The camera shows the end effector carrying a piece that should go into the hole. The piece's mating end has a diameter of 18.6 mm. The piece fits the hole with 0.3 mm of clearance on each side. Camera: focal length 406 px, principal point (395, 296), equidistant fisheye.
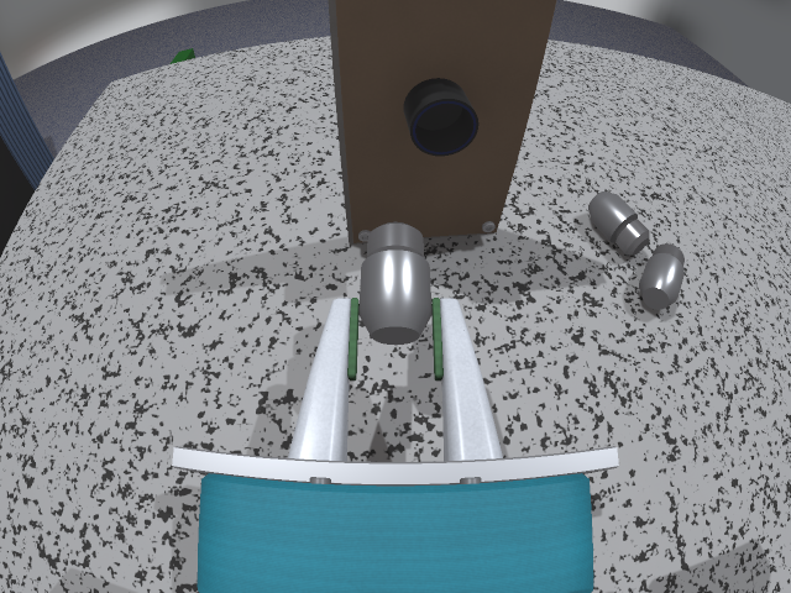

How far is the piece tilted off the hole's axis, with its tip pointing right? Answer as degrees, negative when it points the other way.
8

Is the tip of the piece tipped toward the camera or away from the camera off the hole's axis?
toward

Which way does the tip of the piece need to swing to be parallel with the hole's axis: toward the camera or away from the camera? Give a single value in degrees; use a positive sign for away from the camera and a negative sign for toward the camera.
4

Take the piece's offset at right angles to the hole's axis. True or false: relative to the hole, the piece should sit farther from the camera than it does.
False

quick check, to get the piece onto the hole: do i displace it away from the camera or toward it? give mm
toward the camera, 24.1 mm
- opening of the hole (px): (444, 128)
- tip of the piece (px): (395, 233)
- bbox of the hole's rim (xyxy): [415, 103, 473, 152]
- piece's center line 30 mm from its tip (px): (395, 314)
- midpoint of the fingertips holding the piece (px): (395, 300)
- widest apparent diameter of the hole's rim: 59 px
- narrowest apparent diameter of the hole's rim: 47 px
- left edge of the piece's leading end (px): (376, 236)
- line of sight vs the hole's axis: 35 degrees
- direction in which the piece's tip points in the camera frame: [0.00, -0.89, 0.47]
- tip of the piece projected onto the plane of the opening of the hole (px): (389, 198)
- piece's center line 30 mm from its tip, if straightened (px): (408, 309)
